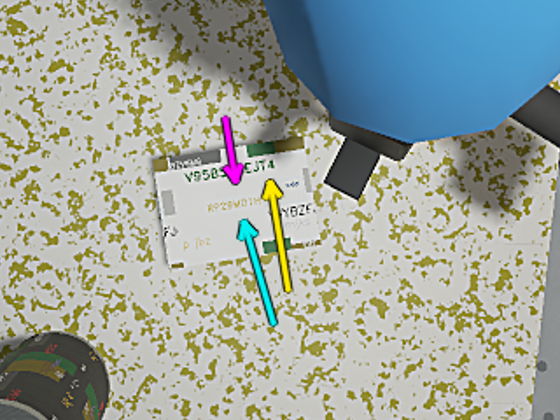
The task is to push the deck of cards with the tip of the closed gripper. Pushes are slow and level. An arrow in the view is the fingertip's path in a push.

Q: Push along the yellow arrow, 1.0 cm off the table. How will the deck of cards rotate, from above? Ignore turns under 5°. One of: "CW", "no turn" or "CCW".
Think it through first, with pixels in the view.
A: The push goes from (288, 289) to (270, 182).
In the view, it goes mostly up.
The center of mass is at (235, 201).
The push's line passes right of the center of mass.
Pushing up, right of the center of mass, turns it counterclockwise.
Answer: CCW
